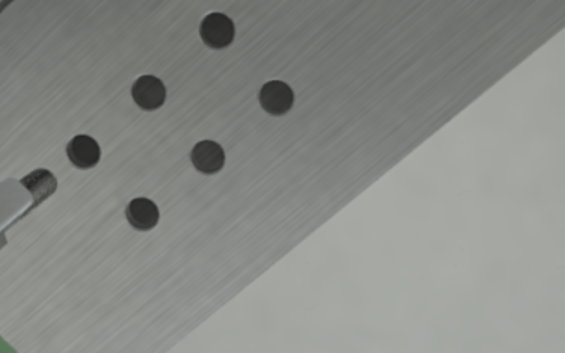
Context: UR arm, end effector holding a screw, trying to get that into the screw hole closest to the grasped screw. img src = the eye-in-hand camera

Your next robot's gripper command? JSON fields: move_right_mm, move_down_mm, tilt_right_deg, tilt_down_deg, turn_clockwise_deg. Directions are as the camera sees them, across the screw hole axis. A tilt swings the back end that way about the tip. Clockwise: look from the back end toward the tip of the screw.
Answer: {"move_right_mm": -0.2, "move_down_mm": -0.2, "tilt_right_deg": 0, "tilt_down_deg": 0, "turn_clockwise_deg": 0}
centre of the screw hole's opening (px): (82, 151)
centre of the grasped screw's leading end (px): (43, 182)
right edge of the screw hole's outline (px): (99, 151)
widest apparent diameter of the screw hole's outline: 35 px
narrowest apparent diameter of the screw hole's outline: 32 px
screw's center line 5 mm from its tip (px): (33, 189)
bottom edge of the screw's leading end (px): (44, 196)
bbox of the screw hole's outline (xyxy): [65, 134, 99, 168]
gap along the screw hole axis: 24.9 mm
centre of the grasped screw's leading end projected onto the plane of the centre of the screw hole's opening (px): (83, 152)
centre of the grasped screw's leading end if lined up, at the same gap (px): (42, 181)
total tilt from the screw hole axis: 0.0 deg
